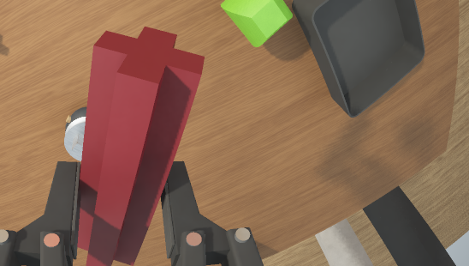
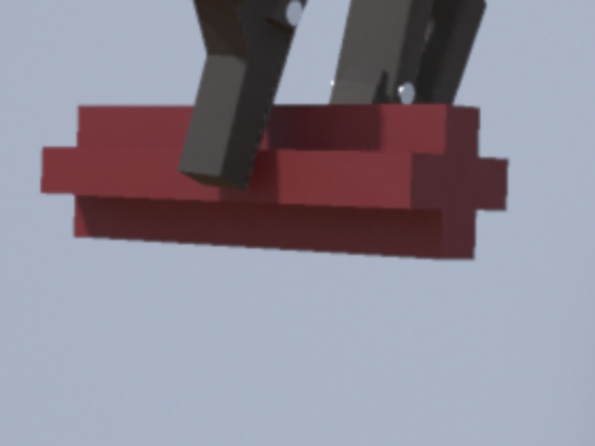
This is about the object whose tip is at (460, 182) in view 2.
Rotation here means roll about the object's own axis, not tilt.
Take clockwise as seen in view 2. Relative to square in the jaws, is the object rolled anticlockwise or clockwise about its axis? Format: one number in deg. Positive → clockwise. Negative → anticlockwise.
-18.0
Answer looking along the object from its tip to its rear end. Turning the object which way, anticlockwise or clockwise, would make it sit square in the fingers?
clockwise
